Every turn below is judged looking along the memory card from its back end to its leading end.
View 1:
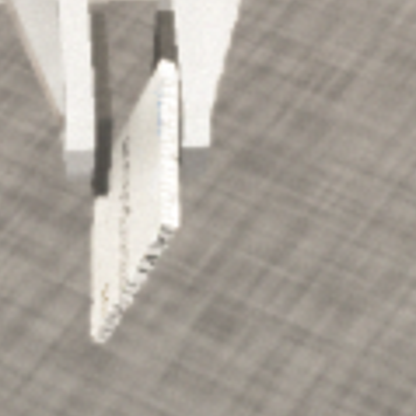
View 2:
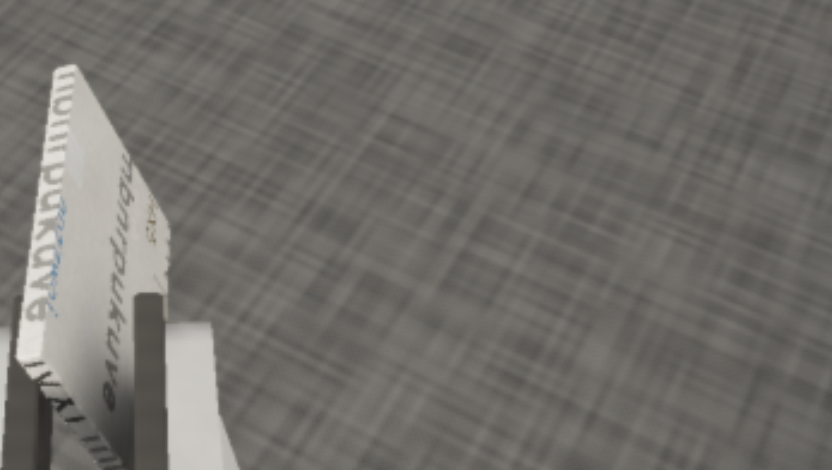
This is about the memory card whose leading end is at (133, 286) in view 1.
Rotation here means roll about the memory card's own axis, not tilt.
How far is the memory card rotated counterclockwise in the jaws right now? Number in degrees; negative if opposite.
21

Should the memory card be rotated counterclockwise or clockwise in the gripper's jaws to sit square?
Clockwise
